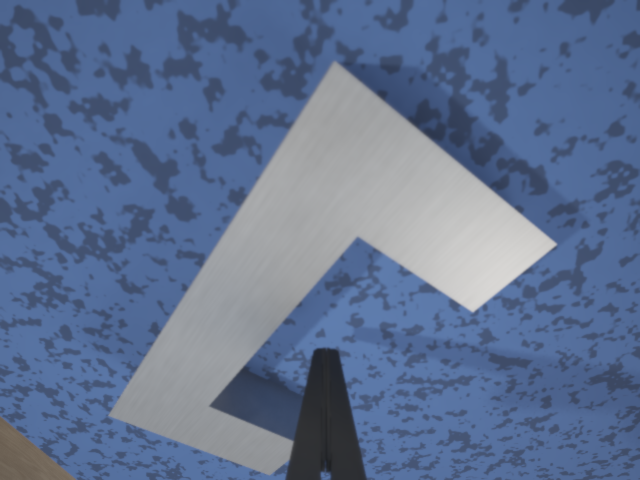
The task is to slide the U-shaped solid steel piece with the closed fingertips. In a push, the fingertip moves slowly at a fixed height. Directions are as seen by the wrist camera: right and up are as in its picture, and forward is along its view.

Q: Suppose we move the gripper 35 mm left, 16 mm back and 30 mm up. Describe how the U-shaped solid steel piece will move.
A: It slides along with almost no turn.

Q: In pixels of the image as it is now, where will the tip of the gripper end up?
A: (215, 275)

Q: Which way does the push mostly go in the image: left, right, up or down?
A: left

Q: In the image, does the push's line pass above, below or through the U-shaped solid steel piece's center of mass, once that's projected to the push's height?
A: Through it

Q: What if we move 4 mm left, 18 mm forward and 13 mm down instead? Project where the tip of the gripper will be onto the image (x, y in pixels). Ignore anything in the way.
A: (315, 369)

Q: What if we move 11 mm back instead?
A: (326, 364)

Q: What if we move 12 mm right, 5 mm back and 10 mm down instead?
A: (360, 386)

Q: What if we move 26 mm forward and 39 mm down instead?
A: (324, 418)
